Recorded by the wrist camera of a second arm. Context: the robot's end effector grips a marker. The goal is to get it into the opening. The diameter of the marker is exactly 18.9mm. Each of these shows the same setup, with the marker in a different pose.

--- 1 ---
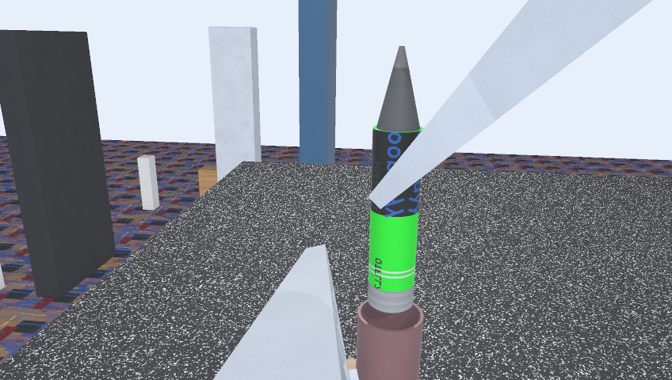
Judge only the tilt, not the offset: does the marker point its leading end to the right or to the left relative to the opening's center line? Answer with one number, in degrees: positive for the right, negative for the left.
0

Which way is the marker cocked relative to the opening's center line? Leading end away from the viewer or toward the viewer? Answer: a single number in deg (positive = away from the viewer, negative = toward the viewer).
0

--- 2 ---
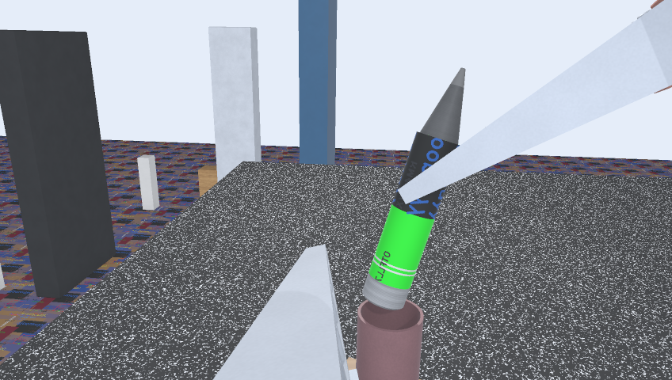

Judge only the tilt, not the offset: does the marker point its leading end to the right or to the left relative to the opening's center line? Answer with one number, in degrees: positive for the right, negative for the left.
-16

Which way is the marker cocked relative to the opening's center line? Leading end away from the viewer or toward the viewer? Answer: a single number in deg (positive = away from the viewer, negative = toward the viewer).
-9

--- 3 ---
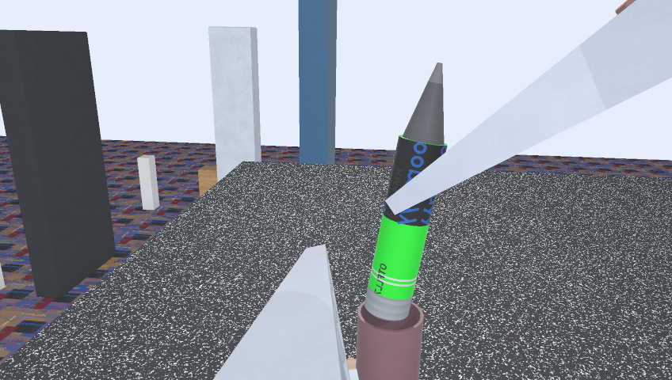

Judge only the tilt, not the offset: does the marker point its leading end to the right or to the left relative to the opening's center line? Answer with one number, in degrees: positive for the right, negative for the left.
-9

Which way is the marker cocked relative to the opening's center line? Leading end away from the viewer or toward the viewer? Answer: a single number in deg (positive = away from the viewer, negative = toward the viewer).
-4
